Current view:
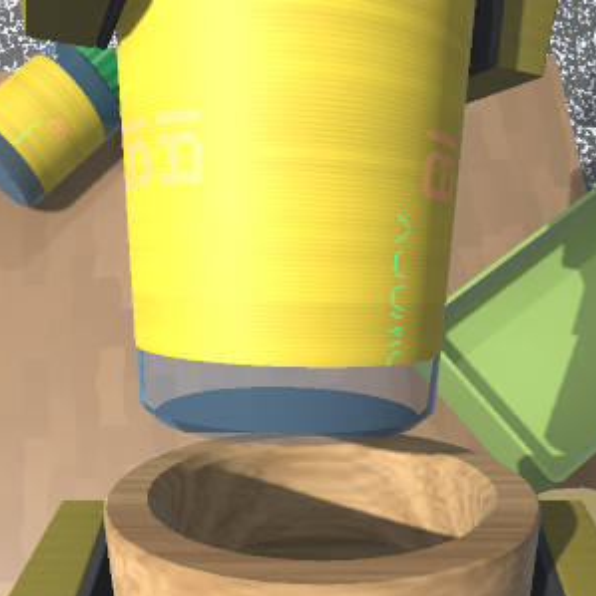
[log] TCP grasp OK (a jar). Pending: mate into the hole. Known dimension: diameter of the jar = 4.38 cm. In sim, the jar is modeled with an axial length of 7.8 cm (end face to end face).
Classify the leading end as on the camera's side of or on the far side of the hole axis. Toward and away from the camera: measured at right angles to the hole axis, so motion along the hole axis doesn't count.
Far side

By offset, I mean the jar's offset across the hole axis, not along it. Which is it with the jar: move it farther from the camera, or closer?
Move it closer to the camera, 5.3 mm.

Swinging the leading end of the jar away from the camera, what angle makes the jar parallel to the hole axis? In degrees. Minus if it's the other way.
1.1

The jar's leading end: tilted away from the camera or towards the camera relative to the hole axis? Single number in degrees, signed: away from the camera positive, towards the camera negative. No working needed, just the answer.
-1.1

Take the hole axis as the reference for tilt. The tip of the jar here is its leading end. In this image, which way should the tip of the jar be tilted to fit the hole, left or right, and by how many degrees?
Right, 2.1 degrees

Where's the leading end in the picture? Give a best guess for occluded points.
(289, 410)

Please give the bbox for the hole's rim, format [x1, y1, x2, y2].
[160, 438, 484, 553]

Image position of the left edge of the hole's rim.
(162, 483)

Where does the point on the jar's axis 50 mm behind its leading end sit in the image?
(296, 20)

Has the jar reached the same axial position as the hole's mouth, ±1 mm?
No

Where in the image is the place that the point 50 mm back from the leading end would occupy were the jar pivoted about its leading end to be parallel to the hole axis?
(281, 17)

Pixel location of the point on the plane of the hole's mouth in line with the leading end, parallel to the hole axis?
(290, 471)
